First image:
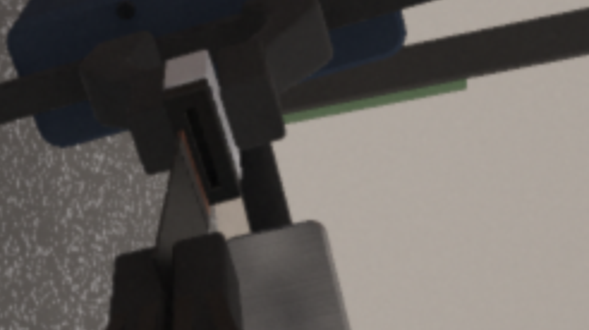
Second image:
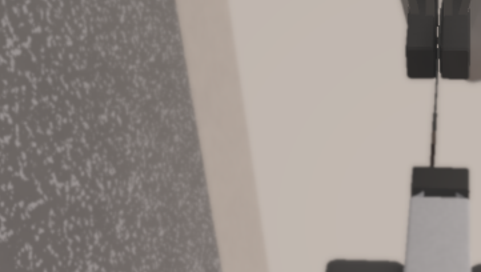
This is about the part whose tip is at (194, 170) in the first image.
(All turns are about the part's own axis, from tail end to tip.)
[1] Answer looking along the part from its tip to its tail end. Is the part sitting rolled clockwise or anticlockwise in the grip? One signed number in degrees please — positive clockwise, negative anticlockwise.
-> 4
